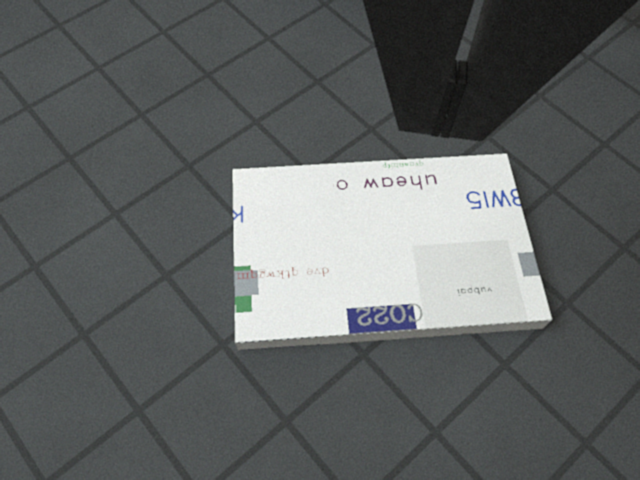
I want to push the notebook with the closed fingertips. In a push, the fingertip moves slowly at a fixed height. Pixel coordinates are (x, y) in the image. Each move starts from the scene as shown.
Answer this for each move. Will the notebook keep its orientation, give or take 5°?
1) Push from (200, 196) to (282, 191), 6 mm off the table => No
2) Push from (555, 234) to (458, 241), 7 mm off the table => Yes
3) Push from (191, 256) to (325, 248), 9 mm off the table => Yes
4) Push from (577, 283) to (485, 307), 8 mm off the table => No
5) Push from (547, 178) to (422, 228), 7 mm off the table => Yes
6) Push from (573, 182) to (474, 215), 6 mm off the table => Yes
